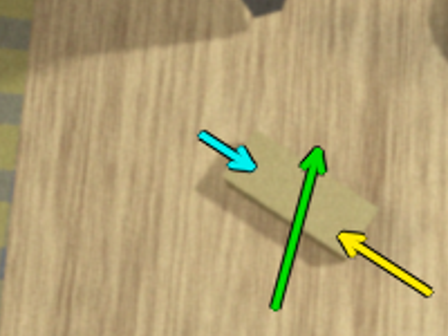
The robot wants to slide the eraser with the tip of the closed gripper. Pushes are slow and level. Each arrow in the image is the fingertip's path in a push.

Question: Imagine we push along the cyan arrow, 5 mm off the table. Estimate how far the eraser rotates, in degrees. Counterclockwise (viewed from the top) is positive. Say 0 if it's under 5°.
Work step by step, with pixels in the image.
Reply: The push goes from (202, 135) to (251, 166).
In the image, it goes mostly right.
The center of mass is at (300, 197).
The push's line passes through the center of mass.
Pushing right, through the center of mass, slides it with almost no turn.
Answer: 0
